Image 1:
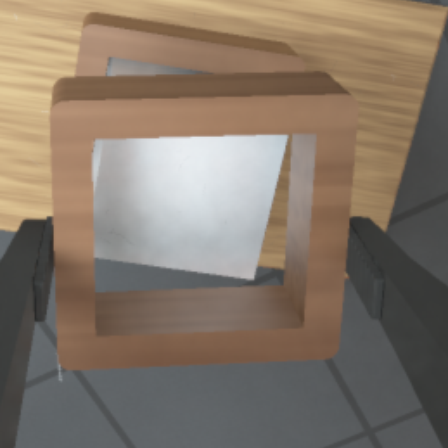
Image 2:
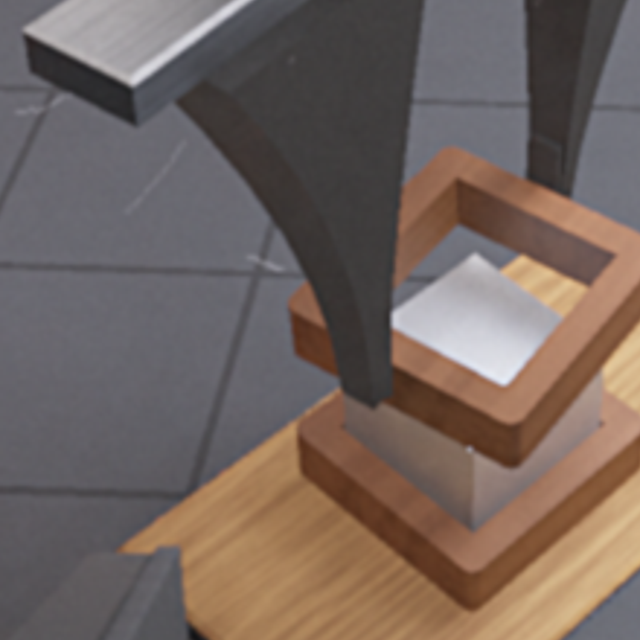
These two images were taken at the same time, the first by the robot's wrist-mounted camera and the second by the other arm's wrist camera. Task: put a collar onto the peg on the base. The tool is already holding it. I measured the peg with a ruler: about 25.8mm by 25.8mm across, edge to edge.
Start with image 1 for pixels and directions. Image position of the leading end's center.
(191, 201)
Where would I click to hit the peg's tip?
(185, 189)
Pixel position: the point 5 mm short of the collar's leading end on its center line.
(197, 219)
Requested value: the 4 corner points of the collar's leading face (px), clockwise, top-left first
(52, 76), (332, 70), (315, 313), (60, 324)
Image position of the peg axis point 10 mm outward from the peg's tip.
(193, 223)
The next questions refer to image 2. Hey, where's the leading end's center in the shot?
(480, 323)
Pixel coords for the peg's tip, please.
(474, 348)
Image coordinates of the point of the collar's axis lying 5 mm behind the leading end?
(479, 298)
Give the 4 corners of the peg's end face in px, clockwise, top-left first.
(341, 349), (475, 254), (606, 347), (474, 452)
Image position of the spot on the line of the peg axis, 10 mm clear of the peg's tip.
(475, 299)
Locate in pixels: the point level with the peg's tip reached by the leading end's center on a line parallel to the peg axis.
(480, 352)
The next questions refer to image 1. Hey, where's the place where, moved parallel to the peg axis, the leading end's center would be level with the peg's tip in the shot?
(186, 182)
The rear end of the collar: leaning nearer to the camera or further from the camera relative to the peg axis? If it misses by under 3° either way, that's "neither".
neither
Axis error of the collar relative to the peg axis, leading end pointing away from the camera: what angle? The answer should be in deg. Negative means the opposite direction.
-1
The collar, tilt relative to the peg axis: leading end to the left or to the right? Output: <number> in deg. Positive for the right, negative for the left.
-2
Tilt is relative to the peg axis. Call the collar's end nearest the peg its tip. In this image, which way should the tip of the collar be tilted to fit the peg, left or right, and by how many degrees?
Right, 2 degrees
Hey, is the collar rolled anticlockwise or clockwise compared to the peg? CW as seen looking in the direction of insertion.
anticlockwise
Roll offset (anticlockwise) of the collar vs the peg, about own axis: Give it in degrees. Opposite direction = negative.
+10
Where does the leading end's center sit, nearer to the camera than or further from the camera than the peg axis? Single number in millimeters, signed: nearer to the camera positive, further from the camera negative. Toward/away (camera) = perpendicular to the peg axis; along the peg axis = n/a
+1.0
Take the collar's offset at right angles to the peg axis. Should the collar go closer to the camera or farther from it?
Farther
